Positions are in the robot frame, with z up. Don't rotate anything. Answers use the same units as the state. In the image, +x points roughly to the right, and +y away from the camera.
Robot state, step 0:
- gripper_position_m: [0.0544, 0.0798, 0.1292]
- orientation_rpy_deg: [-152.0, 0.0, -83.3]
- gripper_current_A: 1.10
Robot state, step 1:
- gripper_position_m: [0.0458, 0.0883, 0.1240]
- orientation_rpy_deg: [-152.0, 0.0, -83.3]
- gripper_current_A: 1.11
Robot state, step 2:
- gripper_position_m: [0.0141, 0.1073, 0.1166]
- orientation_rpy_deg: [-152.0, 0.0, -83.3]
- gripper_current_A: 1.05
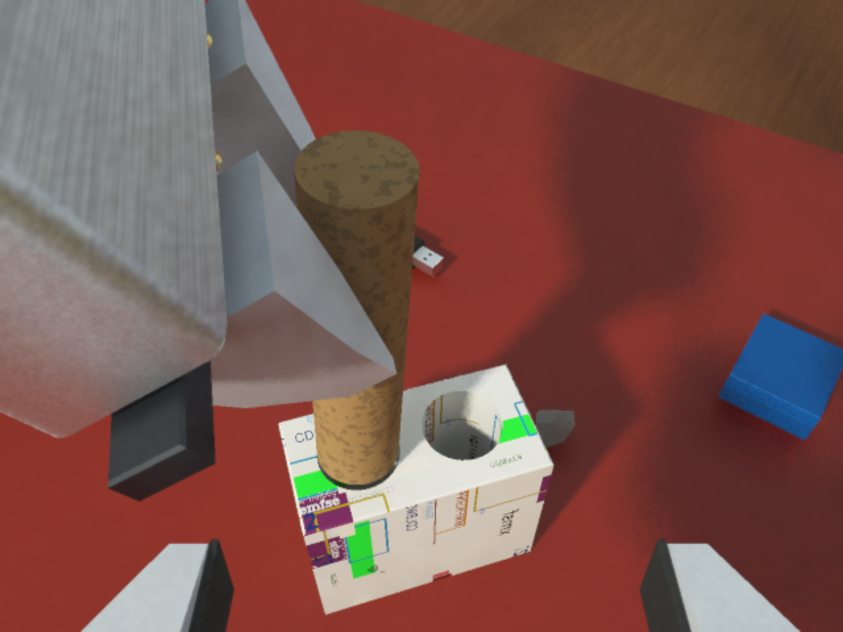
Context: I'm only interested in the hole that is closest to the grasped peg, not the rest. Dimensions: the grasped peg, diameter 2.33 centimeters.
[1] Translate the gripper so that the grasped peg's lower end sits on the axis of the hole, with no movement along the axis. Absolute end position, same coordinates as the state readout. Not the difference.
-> [0.0142, 0.1073, 0.1166]

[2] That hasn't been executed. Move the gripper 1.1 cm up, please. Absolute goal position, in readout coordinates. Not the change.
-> [0.0141, 0.1073, 0.1276]
